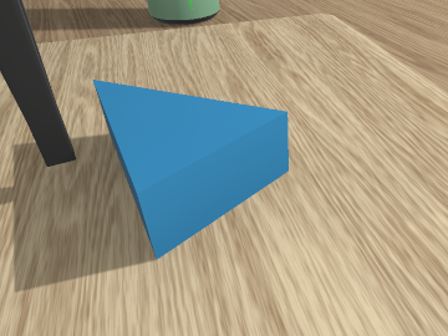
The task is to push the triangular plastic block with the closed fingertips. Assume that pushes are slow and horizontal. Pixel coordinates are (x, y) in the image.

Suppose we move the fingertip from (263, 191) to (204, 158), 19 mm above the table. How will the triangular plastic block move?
It slides along with almost no turn.
